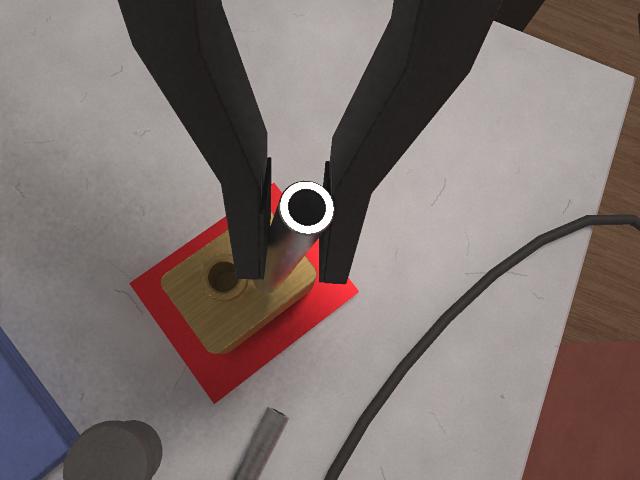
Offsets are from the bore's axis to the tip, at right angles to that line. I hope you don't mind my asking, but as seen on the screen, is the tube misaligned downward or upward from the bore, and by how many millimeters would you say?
Downward, 2 mm
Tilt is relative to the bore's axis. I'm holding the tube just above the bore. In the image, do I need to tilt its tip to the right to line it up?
Yes
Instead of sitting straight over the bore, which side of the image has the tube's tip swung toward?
Left
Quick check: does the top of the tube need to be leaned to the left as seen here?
Yes.
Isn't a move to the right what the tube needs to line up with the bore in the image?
No
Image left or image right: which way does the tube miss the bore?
Image right
